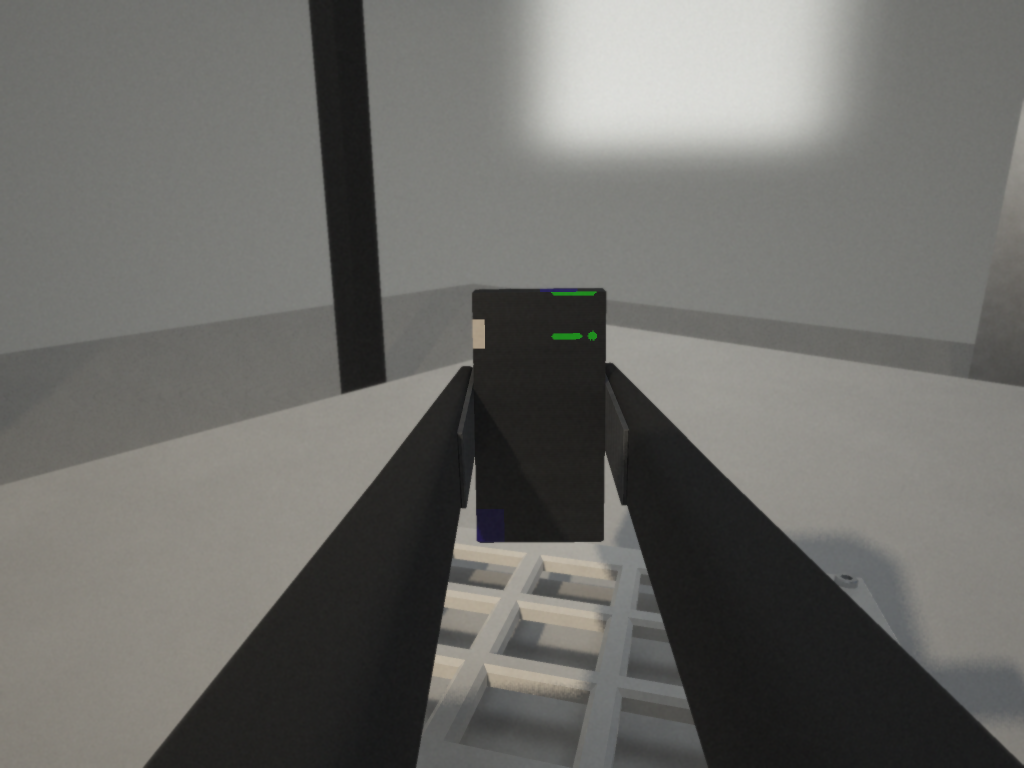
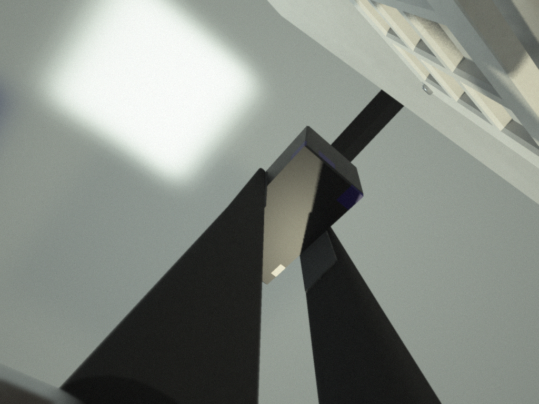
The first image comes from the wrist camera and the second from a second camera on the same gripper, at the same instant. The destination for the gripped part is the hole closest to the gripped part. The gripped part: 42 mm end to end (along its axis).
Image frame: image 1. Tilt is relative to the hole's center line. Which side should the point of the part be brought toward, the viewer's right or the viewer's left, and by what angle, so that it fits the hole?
The viewer's left, 2°

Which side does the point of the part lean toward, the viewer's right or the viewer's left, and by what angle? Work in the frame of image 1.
The viewer's right, 2°

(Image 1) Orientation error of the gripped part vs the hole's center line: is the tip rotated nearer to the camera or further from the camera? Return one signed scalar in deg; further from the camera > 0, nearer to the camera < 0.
-1

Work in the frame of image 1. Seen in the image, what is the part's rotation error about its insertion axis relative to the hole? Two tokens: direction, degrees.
anticlockwise 14

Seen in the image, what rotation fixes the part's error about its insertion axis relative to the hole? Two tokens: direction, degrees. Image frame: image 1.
clockwise 14

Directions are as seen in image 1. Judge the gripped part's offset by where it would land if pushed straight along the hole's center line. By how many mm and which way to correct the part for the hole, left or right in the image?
1.3 mm left
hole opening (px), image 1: (525, 710)
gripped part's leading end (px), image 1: (538, 521)
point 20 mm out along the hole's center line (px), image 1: (528, 615)
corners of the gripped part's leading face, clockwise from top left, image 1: (486, 503), (588, 502), (600, 542), (480, 542)
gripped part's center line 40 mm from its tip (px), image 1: (537, 302)
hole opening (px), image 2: (450, 52)
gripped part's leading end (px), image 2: (334, 157)
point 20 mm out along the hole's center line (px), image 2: (388, 111)
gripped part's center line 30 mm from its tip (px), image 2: (269, 223)
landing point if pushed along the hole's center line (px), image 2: (447, 49)
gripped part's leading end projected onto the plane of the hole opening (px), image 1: (532, 711)

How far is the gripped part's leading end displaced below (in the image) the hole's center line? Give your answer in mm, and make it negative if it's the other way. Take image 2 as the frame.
-1.2

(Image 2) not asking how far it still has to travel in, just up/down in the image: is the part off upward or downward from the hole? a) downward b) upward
b

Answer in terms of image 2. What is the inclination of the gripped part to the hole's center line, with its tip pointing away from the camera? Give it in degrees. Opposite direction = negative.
-2
